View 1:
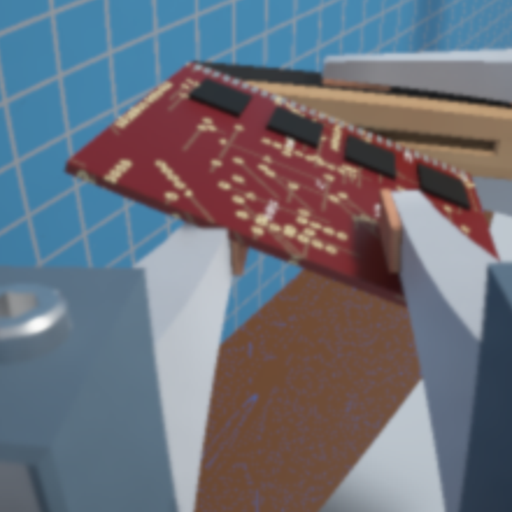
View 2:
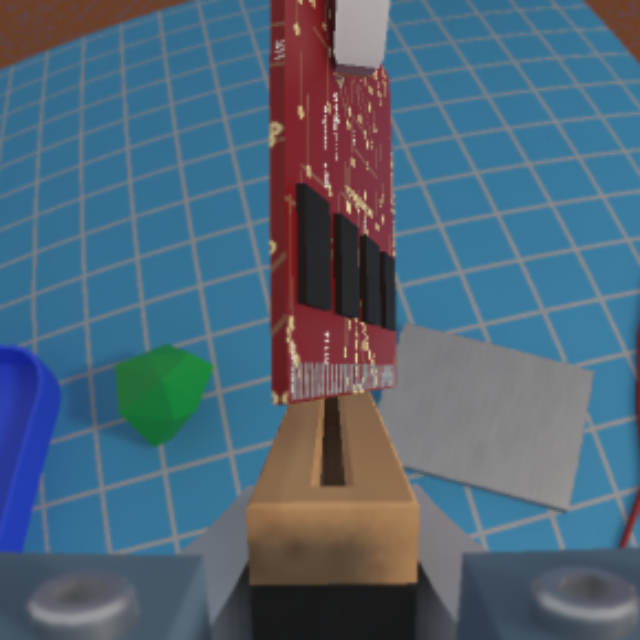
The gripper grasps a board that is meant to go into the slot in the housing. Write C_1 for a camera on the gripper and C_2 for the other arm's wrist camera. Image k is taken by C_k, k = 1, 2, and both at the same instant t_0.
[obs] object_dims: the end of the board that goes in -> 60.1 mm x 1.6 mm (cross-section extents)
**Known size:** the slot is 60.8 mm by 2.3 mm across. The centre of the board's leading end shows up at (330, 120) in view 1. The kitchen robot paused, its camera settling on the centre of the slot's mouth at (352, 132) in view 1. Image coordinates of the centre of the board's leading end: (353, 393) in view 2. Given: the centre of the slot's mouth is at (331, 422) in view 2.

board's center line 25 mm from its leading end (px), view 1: (321, 162)
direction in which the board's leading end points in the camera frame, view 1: [0.10, -0.36, 0.93]
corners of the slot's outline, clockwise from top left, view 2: (325, 392), (338, 392), (345, 483), (319, 483)
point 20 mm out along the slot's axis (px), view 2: (330, 270)
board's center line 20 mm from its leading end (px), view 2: (351, 250)
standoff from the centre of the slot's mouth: 3.3 mm
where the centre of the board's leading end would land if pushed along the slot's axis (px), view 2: (353, 416)
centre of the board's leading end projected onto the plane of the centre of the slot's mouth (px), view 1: (329, 116)
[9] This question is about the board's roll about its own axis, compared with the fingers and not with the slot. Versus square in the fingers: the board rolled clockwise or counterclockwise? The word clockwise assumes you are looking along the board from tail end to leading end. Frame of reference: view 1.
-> clockwise
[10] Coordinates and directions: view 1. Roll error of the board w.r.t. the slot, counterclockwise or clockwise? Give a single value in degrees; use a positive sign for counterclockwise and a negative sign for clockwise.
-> -15.4
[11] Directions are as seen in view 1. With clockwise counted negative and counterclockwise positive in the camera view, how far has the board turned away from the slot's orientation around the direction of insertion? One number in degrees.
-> -15.4°
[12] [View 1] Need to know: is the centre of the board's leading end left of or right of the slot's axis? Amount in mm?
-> 3.8 mm left
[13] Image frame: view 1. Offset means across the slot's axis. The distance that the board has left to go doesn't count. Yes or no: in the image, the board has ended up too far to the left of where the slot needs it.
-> Yes
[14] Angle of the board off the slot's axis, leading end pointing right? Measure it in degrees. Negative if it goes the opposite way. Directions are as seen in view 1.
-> 5.5
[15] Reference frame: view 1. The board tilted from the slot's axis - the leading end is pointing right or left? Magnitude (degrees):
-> 5.5 deg right
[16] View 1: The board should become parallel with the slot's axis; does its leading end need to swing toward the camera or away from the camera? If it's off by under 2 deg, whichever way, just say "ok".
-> ok
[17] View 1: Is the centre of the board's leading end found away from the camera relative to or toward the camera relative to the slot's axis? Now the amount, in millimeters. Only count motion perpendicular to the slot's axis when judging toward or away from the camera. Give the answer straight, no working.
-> 4.4 mm toward
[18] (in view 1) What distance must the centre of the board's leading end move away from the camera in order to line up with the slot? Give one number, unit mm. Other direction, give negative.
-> 4.4
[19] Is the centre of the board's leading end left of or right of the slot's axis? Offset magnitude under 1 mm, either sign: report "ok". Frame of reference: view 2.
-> right
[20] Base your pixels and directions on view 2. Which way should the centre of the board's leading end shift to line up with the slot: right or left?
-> left
